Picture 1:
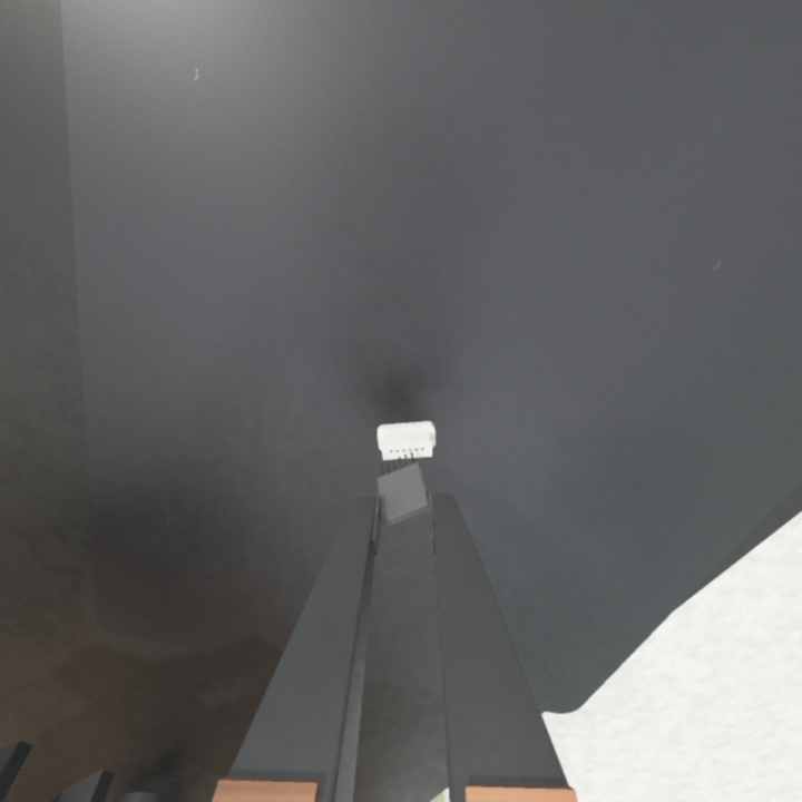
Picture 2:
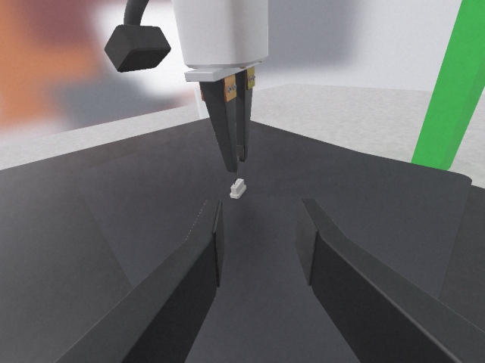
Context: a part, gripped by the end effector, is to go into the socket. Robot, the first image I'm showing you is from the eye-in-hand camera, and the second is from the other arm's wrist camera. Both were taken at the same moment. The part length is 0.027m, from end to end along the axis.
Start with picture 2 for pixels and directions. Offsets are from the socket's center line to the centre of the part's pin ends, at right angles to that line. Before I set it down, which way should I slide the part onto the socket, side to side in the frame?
Right

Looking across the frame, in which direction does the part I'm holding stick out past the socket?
To the left.

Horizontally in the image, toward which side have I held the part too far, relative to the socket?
The left.

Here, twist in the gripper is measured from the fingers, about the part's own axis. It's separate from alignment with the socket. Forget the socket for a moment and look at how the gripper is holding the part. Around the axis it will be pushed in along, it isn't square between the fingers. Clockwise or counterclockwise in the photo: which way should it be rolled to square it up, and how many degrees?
clockwise, 17.0 degrees

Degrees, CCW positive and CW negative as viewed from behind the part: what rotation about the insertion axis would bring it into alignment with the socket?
-17.7°

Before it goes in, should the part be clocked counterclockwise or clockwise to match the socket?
clockwise

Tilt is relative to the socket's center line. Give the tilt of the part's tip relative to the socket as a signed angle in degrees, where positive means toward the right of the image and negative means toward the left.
-11.0°

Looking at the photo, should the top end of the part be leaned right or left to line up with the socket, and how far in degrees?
Left, 11.0°

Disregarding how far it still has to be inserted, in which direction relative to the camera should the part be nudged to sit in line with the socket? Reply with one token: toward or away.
away

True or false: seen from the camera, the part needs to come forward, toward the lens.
False

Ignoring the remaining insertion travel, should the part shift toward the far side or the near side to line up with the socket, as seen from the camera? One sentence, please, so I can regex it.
It should shift toward the far side.
